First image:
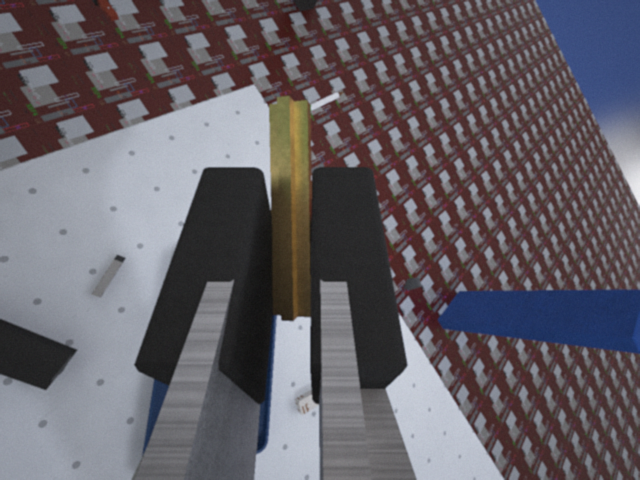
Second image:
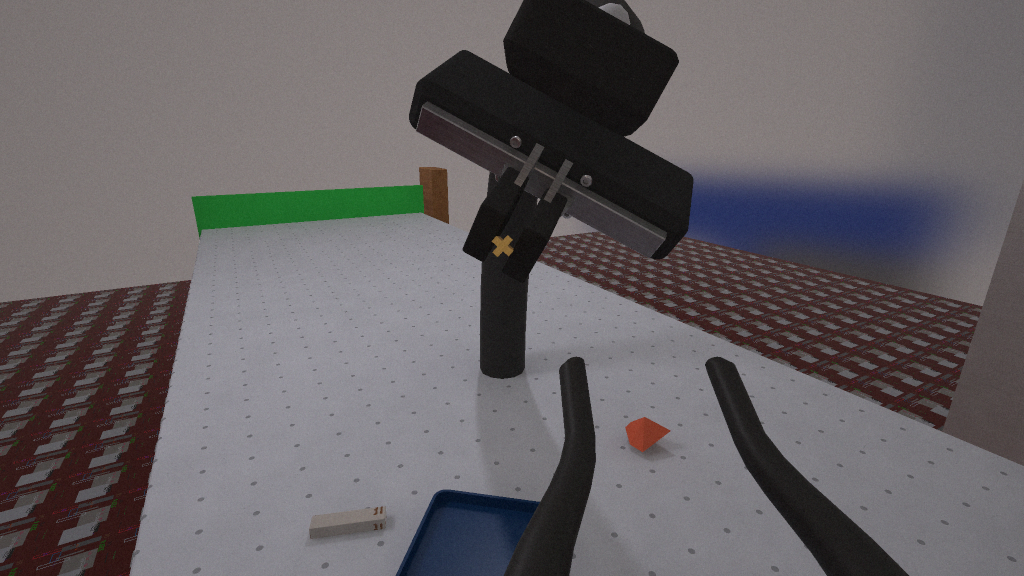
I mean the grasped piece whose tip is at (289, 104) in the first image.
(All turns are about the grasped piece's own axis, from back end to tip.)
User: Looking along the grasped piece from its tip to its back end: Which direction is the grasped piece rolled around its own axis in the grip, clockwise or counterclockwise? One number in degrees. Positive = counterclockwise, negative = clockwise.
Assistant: -13.0
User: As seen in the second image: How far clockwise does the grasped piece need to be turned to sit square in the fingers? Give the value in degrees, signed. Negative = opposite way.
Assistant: -13.0
